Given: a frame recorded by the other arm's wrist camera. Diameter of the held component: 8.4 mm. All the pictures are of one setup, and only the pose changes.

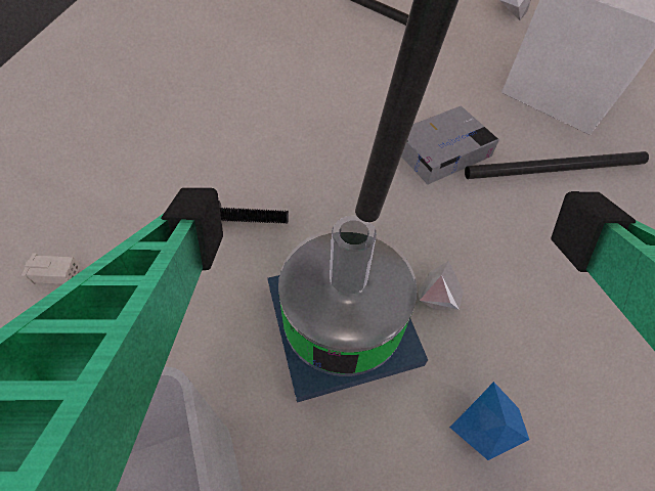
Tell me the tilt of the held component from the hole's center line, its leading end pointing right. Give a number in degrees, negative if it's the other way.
-5
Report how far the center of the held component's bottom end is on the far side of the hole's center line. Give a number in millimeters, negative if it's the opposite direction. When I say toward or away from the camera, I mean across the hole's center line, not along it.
1.3
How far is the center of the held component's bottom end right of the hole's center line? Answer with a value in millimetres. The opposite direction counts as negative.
3.5

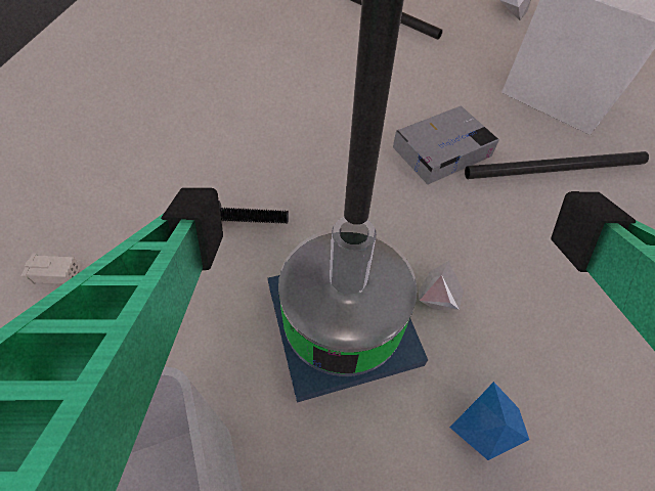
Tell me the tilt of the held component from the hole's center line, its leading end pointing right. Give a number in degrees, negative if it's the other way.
0
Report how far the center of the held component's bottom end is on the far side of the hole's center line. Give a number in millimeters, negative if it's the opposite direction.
0.0
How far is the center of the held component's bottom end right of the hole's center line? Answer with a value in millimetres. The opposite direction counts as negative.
0.0

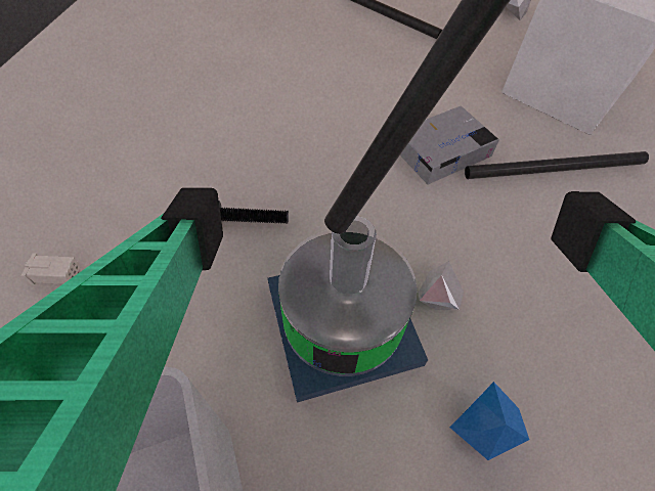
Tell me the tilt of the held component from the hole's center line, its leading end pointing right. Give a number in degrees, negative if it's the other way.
-21
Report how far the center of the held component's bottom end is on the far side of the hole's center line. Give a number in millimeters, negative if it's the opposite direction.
-2.8
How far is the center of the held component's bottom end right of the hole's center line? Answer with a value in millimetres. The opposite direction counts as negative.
-6.5
